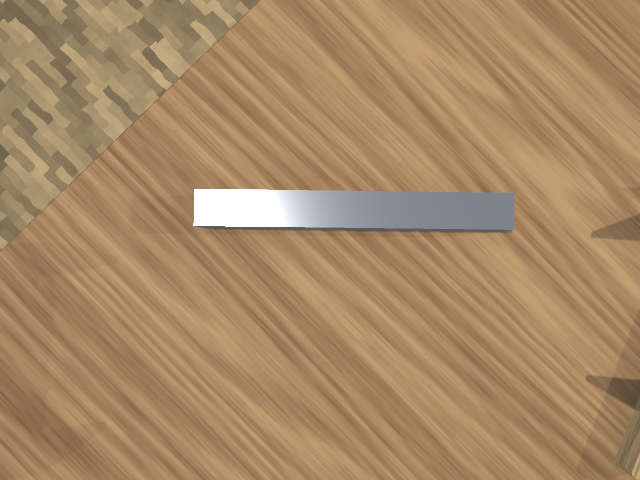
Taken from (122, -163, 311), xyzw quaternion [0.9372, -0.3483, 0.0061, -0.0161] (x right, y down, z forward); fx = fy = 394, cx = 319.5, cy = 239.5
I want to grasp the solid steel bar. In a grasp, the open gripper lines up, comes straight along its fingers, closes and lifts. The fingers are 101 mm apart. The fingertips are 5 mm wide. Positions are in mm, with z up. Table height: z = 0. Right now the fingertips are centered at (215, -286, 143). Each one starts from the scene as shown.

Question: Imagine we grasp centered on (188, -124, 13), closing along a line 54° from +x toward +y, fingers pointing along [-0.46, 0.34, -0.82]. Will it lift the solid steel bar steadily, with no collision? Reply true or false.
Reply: false

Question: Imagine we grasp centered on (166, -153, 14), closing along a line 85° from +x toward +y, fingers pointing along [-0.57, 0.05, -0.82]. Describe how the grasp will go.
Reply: It slips out of the fingers as they lift.

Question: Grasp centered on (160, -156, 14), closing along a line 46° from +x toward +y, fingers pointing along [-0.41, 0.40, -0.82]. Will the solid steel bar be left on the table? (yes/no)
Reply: no
